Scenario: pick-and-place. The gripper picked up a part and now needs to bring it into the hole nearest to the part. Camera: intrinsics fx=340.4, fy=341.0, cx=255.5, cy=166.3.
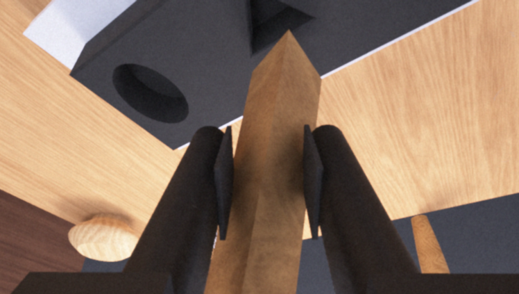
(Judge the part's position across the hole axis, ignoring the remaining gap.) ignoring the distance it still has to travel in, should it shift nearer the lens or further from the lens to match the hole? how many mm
nearer the lens, 11.1 mm
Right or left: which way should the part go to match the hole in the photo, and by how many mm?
Left, 6.3 mm
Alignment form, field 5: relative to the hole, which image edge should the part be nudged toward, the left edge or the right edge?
Left edge
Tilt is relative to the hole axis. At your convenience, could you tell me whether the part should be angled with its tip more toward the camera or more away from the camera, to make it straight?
Away
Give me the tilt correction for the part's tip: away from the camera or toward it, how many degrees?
Away from the camera, 13.1°
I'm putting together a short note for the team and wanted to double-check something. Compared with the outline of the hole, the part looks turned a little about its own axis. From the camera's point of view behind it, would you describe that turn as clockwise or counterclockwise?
Clockwise
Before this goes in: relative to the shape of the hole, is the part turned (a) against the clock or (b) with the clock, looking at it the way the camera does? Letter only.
b
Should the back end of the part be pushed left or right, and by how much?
Right, 10.6°
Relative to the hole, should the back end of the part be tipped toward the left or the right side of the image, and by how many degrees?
Toward the right side, 10.6 degrees
